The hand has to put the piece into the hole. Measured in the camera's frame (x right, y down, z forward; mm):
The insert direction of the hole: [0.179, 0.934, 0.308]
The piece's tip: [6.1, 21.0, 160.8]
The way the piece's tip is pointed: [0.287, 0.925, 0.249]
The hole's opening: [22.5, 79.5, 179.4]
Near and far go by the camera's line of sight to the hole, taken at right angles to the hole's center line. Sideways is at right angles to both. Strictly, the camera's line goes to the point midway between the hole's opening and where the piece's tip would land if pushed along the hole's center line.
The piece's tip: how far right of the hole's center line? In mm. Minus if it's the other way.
-5
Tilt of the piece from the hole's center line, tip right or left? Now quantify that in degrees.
Right, 6°
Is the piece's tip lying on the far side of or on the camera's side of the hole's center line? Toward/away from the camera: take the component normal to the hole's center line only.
Far side
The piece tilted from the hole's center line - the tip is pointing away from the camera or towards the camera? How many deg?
Towards, 3°
